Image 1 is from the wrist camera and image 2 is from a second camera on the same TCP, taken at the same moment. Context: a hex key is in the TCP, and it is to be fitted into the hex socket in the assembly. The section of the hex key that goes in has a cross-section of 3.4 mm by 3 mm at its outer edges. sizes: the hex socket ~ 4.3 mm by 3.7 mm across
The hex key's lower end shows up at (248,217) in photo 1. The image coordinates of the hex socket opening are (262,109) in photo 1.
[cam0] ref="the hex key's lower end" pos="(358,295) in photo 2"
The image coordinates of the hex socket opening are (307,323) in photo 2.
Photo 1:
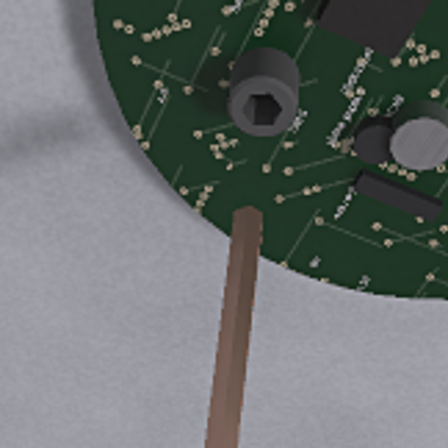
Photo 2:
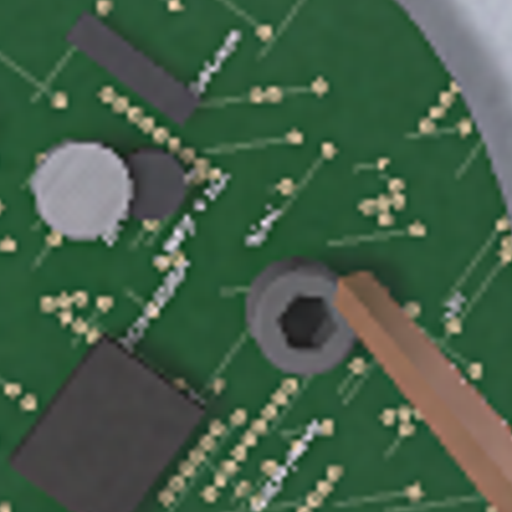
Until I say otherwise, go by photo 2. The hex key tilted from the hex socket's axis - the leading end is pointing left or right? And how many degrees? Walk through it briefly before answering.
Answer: Leading end at (358,295)
30 mm back along its center line: (463,420)
If it were straight, that would be at (460,409)
The difference has a component of 3.0 px right
At about 19.03 px/mm, that's 3.0 / 19.03 = 0.2 mm
Its tail end leans asin(0.2 / 30) = 0° that way
Answer: 0°
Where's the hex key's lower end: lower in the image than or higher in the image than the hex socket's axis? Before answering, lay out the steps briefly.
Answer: Leading end at (358,295), hex socket at (307,323)
Gap along the axis ≈ 11.3 mm
Pushed straight in, it lands at (329,263)
Its miss has a component of 59.2 px toward the top of the picture
Scale that way ≈ 14.53 px/mm
Offset = 59.2 / 14.53 = 4.1 mm
Answer: Higher
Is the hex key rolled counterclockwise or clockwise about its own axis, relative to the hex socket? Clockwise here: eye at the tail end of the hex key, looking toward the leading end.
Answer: Counterclockwise
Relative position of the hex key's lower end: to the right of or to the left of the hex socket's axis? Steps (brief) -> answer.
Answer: Leading end at (358,295), hex socket at (307,323)
Gap along the axis ≈ 11.3 mm
Pushed straight in, it lands at (329,263)
Its miss has a component of 21.7 px right
Scale that way ≈ 14.33 px/mm
Offset = 21.7 / 14.33 = 1.5 mm
Answer: Right
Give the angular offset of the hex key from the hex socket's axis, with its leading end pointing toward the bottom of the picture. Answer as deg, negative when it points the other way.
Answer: -1
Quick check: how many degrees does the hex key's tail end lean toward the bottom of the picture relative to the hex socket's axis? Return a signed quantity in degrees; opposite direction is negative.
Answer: 1
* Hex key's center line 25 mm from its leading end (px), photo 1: (227,398)
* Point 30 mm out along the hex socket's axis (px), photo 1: (240,319)
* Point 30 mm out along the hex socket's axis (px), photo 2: (390,433)
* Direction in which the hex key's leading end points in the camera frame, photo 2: [-0.10, 0.00, 1.00]
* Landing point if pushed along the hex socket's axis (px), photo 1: (256,144)
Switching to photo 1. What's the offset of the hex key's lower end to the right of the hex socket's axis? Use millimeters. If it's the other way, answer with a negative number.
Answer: -0.2
